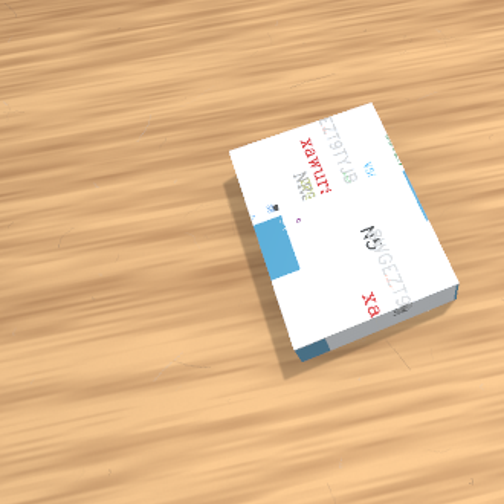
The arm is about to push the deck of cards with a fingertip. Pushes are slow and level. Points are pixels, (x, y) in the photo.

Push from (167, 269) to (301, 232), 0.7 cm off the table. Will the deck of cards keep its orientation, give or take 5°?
Yes
